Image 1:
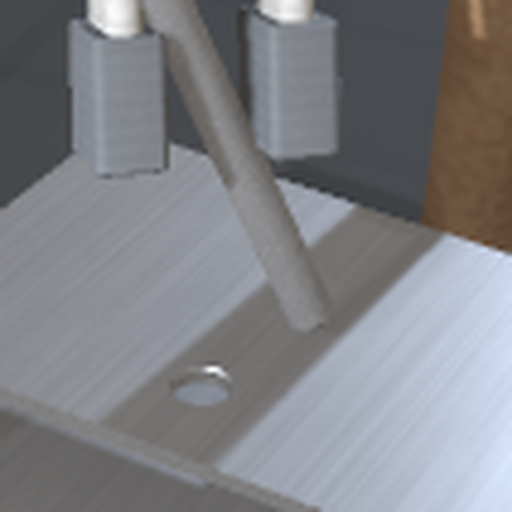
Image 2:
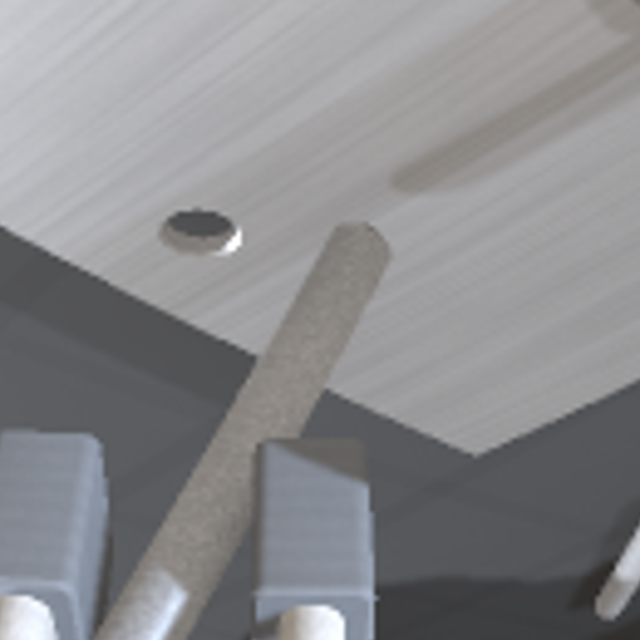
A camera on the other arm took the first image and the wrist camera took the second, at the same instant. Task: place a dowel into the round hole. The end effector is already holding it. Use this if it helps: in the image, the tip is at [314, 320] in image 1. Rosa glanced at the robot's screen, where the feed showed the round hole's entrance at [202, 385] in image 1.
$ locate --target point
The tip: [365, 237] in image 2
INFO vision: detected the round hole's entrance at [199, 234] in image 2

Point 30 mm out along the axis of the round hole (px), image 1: [213, 191]
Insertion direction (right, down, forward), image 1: [-0.09, 0.91, 0.40]
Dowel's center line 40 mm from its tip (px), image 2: [179, 571]
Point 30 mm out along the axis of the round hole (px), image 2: [185, 493]
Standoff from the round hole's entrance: 4 mm
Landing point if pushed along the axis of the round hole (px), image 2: [364, 203]
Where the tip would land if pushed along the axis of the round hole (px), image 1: [312, 346]
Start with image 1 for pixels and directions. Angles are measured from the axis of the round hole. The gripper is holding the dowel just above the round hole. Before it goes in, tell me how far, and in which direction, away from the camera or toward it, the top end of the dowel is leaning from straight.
6 degrees, toward the camera
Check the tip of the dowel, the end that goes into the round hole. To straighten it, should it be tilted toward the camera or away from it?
Toward the camera
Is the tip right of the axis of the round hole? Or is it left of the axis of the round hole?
Right
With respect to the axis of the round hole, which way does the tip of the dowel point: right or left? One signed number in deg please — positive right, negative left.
24
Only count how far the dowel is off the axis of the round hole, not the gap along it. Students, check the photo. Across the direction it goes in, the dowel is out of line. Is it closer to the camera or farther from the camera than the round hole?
Farther
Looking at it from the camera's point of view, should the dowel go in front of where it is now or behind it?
front
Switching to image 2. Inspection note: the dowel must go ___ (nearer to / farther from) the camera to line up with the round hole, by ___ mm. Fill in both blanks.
Farther from, 6 mm
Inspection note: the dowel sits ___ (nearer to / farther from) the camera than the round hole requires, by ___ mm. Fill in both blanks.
Nearer to, 6 mm
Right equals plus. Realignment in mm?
-17 mm
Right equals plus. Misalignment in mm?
17 mm
